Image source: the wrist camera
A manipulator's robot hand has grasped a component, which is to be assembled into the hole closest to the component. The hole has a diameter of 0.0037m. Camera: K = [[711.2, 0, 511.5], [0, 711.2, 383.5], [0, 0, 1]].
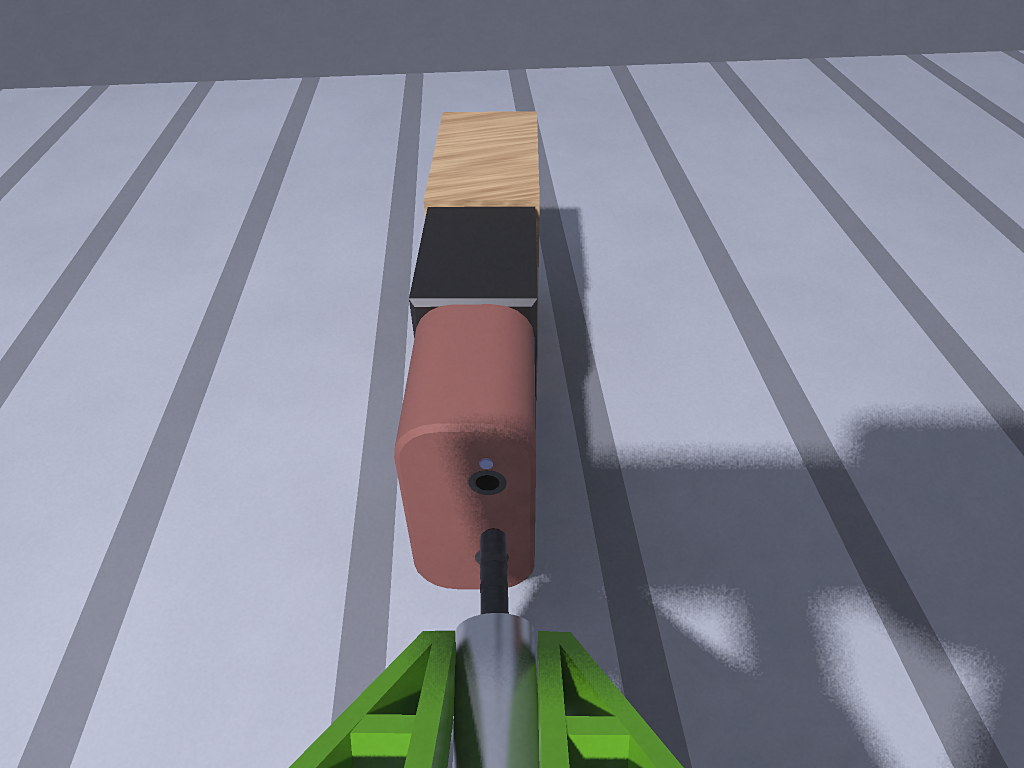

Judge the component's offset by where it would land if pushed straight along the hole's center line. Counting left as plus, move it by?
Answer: 1.1 mm
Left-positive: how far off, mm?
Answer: -1.1 mm
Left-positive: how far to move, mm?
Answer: 1.1 mm
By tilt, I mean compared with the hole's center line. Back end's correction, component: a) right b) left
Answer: b
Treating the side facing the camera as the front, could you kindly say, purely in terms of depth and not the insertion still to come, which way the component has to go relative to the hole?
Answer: Toward the back
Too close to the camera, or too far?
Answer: Too close.
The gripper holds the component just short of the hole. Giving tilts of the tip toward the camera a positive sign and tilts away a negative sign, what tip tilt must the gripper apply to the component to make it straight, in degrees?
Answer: -2°
